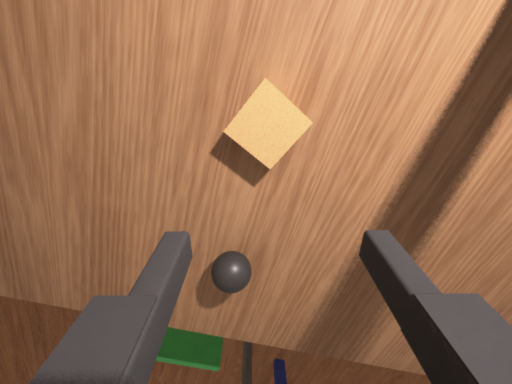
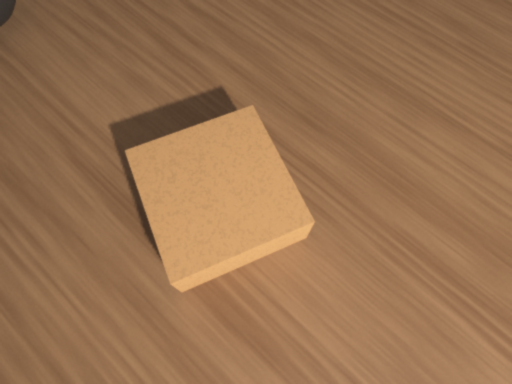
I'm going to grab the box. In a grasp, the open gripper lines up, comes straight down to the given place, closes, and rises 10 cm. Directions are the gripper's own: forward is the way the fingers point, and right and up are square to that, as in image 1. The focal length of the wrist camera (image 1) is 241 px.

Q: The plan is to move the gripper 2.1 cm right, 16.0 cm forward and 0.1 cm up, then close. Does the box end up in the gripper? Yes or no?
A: No
